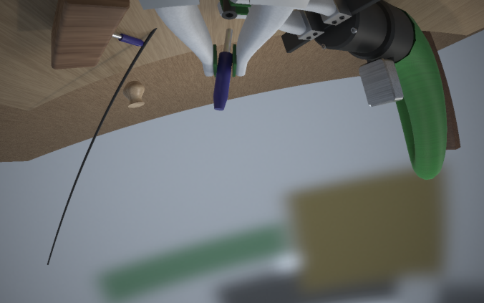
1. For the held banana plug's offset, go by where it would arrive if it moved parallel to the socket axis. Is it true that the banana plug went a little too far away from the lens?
Yes
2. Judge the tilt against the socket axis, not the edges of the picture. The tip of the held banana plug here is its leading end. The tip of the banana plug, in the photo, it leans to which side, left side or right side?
right
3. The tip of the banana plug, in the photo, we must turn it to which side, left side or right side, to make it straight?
left
